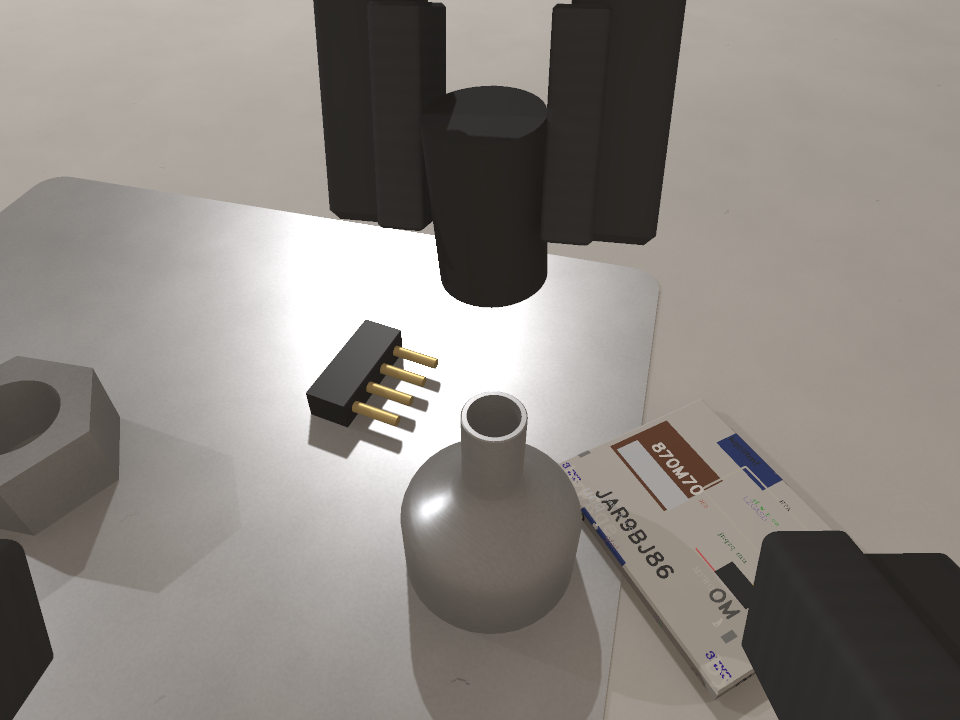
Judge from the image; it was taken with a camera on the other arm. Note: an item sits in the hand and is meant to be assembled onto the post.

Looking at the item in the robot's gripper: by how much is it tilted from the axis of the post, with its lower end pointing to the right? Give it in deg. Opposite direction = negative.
4.2
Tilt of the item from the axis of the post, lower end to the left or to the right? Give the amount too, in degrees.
4.2° right
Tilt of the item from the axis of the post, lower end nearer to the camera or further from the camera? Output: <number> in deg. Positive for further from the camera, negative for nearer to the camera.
-0.6
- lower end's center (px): [493, 274]
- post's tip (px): [494, 415]
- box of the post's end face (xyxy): [460, 390, 527, 442]
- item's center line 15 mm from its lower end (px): [488, 189]
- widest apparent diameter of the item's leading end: 106 px
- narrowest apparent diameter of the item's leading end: 66 px
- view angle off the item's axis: 52.0°
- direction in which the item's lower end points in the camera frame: [0.07, 0.71, 0.70]
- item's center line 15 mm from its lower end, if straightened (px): [496, 190]
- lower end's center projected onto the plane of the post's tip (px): [490, 414]
